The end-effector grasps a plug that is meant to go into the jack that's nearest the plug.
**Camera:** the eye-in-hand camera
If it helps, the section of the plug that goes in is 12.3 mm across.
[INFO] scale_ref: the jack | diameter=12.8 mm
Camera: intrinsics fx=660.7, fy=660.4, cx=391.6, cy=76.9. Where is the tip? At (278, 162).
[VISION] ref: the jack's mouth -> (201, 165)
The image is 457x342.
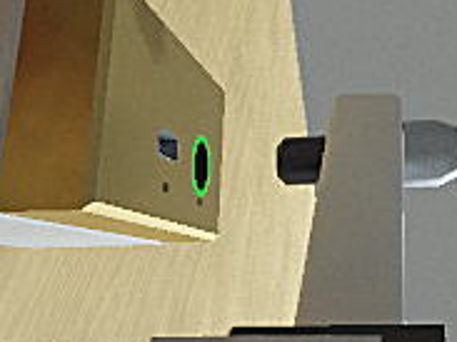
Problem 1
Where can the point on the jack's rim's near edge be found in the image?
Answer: (194, 166)

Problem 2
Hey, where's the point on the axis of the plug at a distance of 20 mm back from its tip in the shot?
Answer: (356, 157)

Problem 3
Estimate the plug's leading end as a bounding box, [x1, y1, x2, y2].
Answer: [275, 145, 281, 179]

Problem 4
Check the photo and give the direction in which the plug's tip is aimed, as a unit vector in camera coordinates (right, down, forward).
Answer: [-1.00, 0.06, -0.03]

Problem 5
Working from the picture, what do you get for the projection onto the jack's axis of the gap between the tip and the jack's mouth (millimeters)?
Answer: 20

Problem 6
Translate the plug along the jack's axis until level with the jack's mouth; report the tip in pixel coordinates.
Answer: (200, 164)

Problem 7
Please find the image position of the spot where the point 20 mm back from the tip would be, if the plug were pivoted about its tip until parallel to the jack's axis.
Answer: (356, 160)

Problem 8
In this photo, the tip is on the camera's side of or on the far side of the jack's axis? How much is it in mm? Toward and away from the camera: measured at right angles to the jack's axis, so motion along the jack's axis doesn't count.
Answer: Unclear from this view: probably between 4 mm to the camera's side and 6 mm to the far side. A closer look or another angle would help.

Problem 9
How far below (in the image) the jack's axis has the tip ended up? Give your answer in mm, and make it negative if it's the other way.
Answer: 0

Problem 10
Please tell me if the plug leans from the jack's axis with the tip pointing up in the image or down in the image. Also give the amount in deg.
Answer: 2° down

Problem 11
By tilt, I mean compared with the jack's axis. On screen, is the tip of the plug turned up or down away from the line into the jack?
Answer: down

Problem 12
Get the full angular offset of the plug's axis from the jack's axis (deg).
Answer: 2
